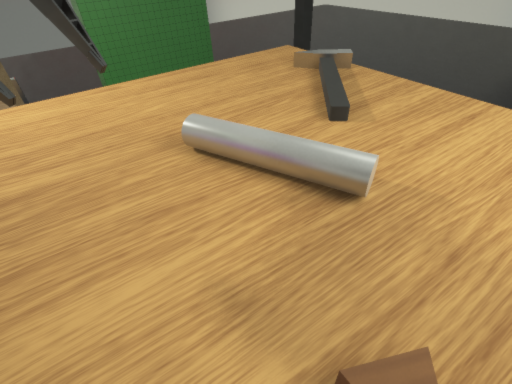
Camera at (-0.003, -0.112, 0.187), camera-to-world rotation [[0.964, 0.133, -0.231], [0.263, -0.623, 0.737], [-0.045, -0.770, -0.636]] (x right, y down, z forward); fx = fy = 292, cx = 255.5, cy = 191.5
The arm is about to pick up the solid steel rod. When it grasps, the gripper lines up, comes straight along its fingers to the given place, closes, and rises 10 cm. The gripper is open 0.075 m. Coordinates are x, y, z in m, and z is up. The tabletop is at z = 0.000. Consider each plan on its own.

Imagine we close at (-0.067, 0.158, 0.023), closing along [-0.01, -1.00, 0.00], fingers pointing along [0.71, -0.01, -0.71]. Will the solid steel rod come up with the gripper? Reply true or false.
false

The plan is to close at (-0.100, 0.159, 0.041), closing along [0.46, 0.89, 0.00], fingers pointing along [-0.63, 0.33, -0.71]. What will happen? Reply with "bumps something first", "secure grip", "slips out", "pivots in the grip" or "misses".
slips out
